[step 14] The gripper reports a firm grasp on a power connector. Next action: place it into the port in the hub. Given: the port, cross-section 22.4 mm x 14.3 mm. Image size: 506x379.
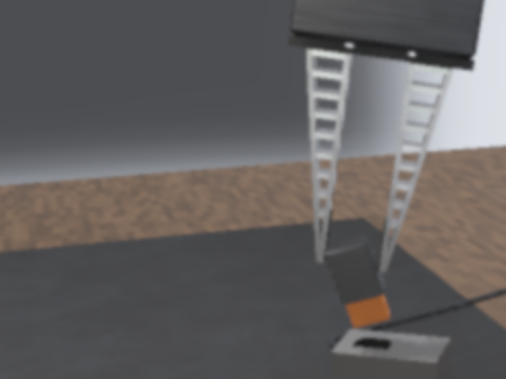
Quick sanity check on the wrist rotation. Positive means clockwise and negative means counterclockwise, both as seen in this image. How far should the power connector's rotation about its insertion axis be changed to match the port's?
15°

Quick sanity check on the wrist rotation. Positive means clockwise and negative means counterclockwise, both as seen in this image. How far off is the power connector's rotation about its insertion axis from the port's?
-15°

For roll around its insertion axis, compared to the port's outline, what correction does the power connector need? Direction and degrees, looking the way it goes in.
Clockwise 15°

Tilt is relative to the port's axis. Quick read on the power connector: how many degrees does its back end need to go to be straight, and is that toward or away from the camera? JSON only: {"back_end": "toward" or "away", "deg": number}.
{"back_end": "away", "deg": 7}

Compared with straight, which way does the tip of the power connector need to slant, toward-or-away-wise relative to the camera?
Toward the camera

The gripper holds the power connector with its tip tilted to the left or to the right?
The tip is tilted to the right.

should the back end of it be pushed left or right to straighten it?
right

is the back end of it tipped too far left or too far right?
left
